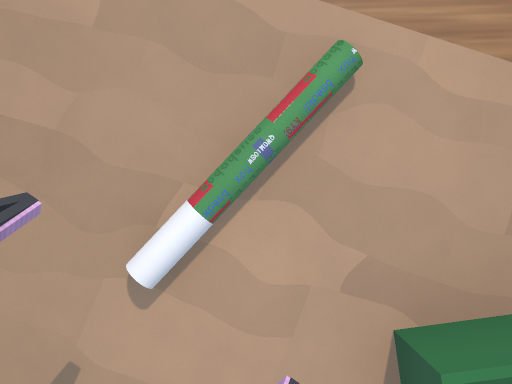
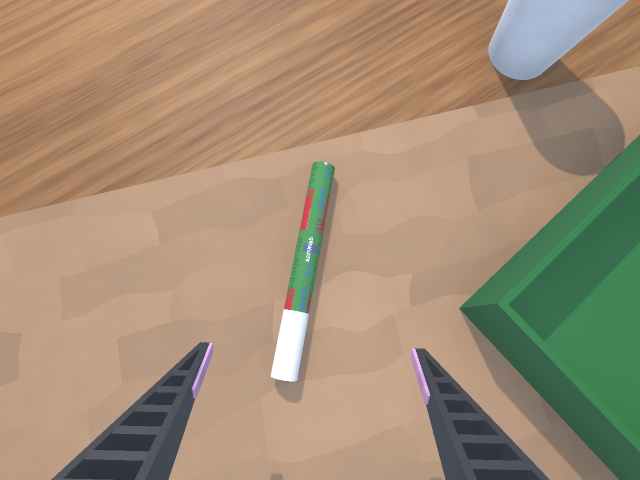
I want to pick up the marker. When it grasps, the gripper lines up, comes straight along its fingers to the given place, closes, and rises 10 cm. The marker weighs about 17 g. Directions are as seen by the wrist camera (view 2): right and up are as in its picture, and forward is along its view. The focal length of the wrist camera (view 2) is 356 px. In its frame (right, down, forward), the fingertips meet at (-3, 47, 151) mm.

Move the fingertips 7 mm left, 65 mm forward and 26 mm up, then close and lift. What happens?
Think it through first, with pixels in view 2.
Open fingertips: (233, 271) and (372, 275)
Their height above the table: 21 mm
Way in: clear.
Between the pads: nothing. They close 5 mm short of it.
Answer: The fingers miss it, and close on air.
